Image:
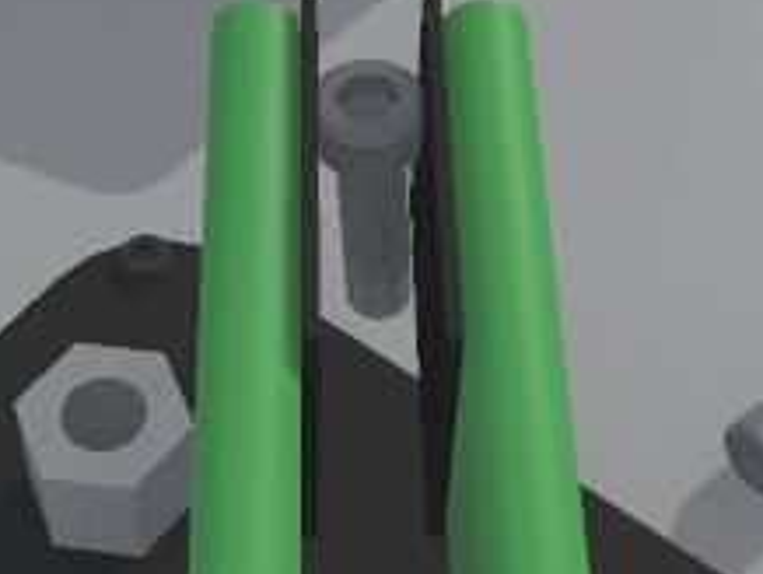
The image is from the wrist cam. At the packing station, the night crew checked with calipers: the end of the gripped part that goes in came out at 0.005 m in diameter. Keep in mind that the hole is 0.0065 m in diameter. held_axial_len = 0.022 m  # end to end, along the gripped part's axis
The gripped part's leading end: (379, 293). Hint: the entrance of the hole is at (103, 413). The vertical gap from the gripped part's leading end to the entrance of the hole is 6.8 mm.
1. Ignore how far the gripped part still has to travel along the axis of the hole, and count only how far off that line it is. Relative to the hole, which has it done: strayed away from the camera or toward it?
away

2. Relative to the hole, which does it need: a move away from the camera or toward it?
toward

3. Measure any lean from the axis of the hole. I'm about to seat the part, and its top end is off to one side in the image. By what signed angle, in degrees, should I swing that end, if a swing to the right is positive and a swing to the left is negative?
3°

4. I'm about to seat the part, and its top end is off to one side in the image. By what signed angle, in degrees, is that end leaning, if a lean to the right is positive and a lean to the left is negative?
-3°

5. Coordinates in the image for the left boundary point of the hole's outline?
(60, 416)

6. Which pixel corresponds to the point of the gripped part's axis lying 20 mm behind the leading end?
(368, 120)

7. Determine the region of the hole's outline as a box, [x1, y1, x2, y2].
[60, 377, 147, 451]

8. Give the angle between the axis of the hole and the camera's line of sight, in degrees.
33°

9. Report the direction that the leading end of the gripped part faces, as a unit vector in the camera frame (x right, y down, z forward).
[0.07, 0.68, 0.73]

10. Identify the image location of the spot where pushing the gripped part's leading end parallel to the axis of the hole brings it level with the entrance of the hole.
(377, 346)

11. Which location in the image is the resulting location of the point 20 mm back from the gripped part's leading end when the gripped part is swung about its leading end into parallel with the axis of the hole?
(384, 117)
